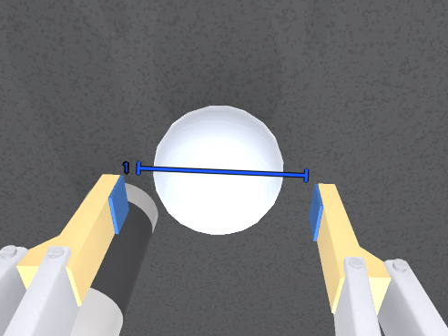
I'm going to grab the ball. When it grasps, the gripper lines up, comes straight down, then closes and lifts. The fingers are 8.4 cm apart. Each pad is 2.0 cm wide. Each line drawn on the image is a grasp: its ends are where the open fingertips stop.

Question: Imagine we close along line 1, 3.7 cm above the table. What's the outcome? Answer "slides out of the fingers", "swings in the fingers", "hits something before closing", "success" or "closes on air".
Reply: success
